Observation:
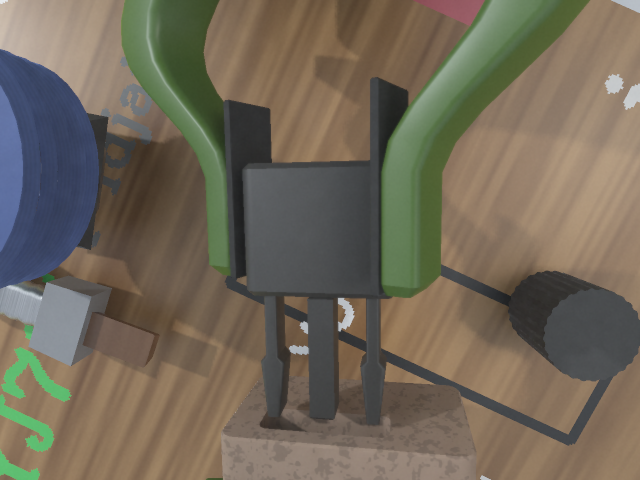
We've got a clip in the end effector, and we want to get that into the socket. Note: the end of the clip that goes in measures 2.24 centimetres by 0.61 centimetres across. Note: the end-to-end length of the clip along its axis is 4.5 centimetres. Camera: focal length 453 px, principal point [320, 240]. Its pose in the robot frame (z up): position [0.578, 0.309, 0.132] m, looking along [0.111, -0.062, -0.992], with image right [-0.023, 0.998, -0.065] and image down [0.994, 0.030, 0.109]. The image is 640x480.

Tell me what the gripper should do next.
It's lined up and straight, so push it straight in.
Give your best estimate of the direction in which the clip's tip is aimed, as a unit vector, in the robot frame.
[1.00, 0.04, -0.01]
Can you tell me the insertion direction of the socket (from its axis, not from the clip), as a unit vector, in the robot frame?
[1.00, 0.04, -0.01]
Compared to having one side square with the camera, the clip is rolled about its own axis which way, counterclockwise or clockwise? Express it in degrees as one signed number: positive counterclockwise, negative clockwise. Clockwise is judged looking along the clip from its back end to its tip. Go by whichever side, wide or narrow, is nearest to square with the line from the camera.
-10
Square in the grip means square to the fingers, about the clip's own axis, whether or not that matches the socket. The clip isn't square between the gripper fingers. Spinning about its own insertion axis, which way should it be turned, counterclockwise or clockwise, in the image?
clockwise
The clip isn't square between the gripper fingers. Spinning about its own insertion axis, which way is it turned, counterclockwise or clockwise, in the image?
counterclockwise
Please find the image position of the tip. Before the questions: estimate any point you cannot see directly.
[324, 412]
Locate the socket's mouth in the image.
[325, 422]
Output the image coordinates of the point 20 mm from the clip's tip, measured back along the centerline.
[323, 306]
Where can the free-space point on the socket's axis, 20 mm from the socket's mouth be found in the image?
[323, 317]
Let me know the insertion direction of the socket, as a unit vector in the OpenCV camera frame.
[0.02, 0.99, 0.12]
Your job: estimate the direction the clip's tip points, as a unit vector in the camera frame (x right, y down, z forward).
[0.02, 0.99, 0.12]
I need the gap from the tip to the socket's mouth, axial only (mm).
2.1 mm
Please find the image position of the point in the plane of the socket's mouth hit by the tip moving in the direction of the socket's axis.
[325, 423]
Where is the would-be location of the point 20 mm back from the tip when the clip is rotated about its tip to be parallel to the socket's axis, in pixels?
[323, 306]
